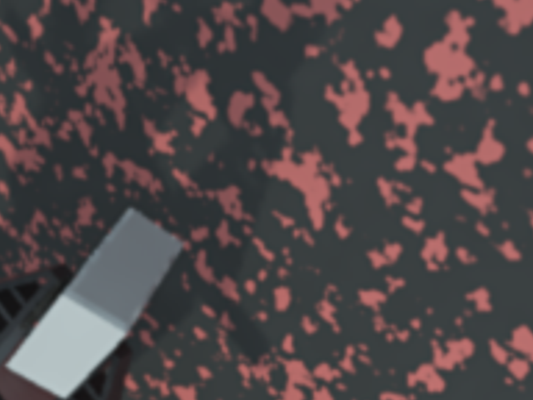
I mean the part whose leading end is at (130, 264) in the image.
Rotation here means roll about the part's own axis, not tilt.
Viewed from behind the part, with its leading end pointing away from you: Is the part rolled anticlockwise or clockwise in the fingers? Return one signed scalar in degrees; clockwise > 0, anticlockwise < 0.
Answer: 24

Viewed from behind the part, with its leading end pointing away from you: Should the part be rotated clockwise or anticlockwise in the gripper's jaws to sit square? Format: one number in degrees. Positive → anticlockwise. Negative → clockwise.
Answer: 24

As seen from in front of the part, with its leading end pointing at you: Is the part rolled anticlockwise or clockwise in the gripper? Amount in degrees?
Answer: 24° anticlockwise
